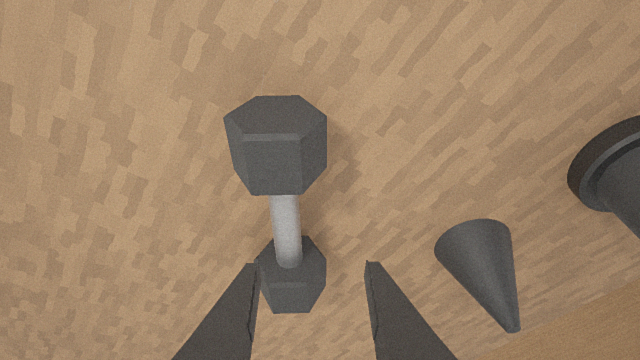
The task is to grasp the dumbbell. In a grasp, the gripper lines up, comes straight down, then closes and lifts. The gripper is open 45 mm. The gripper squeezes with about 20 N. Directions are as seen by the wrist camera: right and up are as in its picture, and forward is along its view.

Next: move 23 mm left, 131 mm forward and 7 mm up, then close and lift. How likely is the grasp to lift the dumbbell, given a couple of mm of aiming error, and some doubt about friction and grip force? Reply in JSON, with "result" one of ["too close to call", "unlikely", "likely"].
{"result": "too close to call"}

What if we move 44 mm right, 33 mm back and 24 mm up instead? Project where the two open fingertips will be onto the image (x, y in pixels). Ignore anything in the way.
(374, 225) and (508, 223)

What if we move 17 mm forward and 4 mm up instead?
(266, 251) and (360, 250)

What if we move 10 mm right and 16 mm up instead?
(283, 232) and (387, 231)

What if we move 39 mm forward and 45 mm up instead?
(273, 169) and (355, 168)
